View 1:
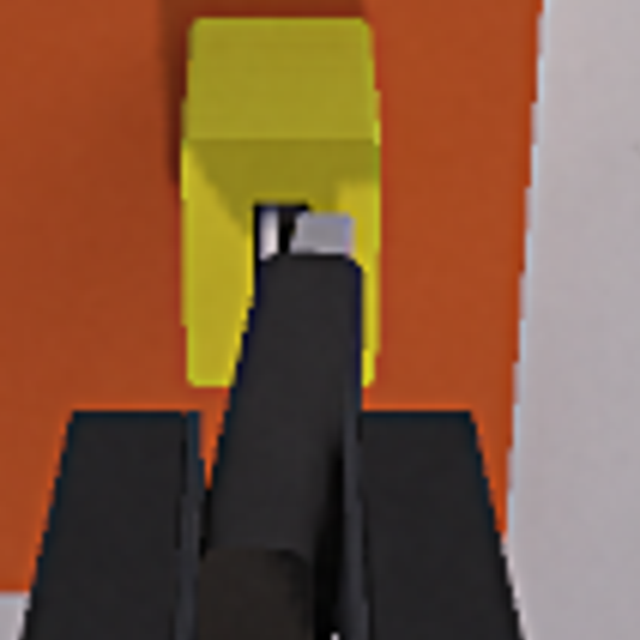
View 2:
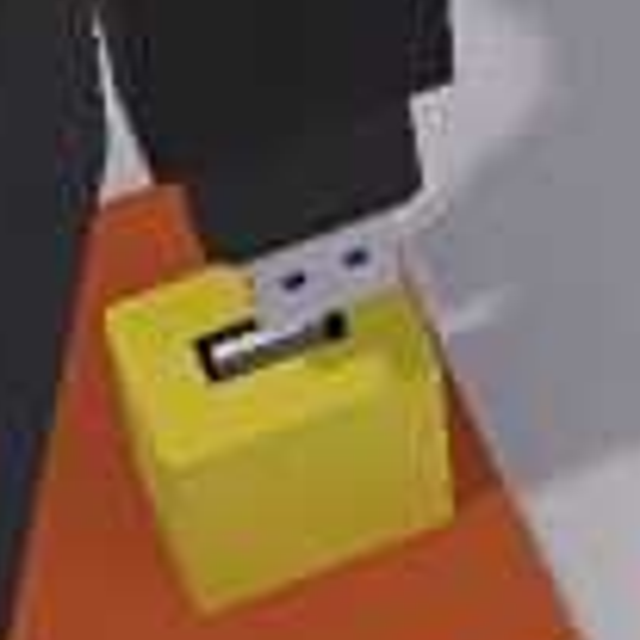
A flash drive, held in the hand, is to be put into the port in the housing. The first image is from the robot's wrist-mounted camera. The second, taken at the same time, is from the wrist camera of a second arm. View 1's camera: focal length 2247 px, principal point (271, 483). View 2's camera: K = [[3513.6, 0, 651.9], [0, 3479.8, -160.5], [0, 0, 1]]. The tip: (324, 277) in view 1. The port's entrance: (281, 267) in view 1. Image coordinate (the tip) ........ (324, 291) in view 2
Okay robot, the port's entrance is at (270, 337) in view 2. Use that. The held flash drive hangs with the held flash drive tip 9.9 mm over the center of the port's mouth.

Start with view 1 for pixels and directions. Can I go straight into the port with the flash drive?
Not yet. Tilt the flash drive's tail end 6° right, pivoting on its tip. Shift the flash drive 3.7 mm left and 4.1 mm to the far side. Then slide it straight in.
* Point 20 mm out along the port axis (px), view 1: (282, 384)
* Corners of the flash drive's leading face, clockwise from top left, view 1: (298, 211), (353, 213), (350, 342), (297, 339)
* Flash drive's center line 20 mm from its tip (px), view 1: (301, 406)
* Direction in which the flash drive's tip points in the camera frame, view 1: [0.11, -0.56, 0.82]
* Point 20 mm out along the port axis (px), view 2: (249, 209)
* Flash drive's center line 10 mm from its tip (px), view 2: (309, 216)
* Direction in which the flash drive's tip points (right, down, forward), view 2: [0.05, 0.69, 0.72]
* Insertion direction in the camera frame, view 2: [0.00, 0.63, 0.78]
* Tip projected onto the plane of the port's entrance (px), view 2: (333, 353)
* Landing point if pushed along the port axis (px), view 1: (322, 223)
